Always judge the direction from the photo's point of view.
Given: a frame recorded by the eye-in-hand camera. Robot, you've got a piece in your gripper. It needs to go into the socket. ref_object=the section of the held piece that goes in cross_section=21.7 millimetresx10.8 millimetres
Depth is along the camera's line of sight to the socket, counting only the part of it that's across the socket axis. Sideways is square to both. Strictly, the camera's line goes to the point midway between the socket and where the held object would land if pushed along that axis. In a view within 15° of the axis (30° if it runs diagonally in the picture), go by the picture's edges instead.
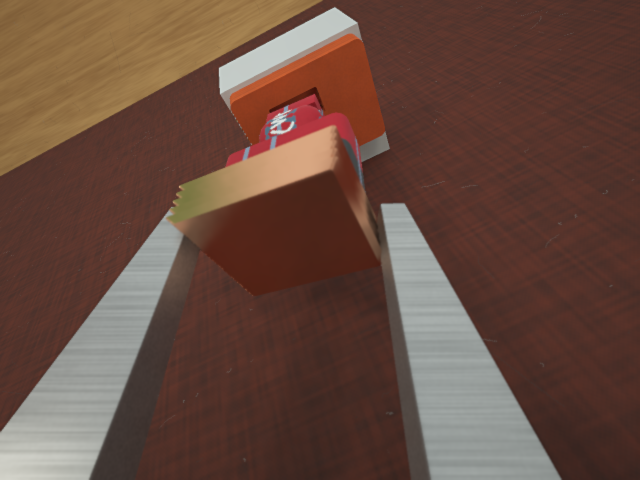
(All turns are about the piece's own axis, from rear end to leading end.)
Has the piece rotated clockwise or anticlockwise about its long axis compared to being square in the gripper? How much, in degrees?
Anticlockwise, 22.4°
